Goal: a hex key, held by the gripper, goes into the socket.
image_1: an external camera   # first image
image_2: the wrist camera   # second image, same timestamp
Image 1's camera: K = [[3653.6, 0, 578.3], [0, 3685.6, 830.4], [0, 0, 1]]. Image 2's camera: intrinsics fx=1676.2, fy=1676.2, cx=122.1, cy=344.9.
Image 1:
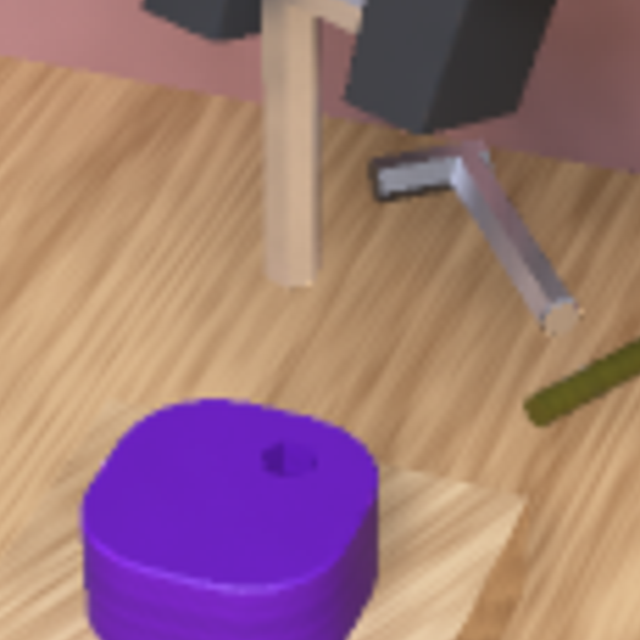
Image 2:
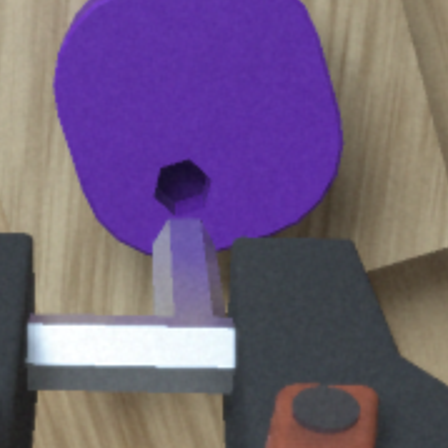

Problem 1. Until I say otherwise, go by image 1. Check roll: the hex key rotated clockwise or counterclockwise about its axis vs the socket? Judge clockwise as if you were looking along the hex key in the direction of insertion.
clockwise
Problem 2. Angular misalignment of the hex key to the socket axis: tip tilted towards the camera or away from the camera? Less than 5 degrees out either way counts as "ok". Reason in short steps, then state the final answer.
If it were straight, the hex key would be seen about 54° from end-on
It's seen about 54° from end-on
Its back end leans 54 - 54 = 0°
Final answer: ok
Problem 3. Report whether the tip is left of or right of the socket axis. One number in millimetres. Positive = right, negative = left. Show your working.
Tip at (292, 274), socket at (289, 459)
Gap along the axis ≈ 24.8 mm
Pushed straight in, it lands at (294, 459)
Its miss has a component of 5.1 px right
Scale that way ≈ 9.0 px/mm
Offset = 5.1 / 9.0 = 0.6 mm
Final answer: 0.6
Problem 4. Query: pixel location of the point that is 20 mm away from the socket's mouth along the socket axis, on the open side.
(287, 311)
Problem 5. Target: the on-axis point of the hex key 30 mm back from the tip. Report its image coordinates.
(290, 29)
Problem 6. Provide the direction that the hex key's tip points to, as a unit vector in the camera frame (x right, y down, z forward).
[-0.05, 0.71, 0.70]
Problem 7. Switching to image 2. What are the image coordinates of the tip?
(183, 244)
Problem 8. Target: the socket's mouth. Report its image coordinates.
(182, 187)
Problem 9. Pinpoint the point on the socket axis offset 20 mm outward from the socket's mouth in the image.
(187, 229)
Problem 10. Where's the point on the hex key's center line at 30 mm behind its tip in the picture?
(191, 330)
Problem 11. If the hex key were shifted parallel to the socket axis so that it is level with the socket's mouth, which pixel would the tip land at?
(178, 191)
